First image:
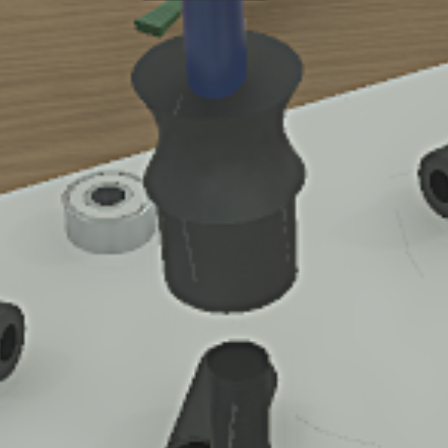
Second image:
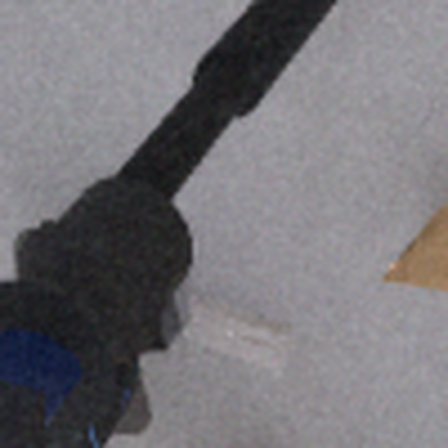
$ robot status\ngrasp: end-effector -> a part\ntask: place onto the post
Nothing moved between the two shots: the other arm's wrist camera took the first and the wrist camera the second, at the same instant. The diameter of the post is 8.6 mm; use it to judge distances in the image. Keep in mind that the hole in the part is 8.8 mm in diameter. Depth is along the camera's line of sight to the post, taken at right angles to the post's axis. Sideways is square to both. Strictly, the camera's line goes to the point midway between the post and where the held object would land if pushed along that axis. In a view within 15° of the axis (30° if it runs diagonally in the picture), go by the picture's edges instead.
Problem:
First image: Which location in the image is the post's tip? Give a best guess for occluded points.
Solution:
[238, 360]
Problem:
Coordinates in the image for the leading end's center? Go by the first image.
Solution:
[231, 273]
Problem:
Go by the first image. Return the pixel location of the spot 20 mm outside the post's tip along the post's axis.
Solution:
[235, 240]
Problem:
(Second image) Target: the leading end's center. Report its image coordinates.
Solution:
[133, 236]
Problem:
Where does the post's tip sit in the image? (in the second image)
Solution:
[139, 193]
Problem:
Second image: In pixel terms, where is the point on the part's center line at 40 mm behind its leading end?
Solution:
[0, 406]
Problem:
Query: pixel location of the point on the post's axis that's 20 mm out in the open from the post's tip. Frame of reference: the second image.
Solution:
[81, 267]
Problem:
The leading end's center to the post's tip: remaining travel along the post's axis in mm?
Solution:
11.7 mm
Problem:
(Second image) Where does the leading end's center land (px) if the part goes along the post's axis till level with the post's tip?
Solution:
[164, 194]
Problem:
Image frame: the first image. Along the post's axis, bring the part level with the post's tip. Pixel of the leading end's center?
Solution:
[233, 341]
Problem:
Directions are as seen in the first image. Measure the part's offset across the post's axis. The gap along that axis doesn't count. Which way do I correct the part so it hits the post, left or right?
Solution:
right
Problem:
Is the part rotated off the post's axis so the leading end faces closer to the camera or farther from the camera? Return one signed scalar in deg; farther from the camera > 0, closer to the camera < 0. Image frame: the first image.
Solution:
0
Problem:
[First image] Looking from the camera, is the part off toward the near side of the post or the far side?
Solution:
Far side
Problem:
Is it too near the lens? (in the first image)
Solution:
No
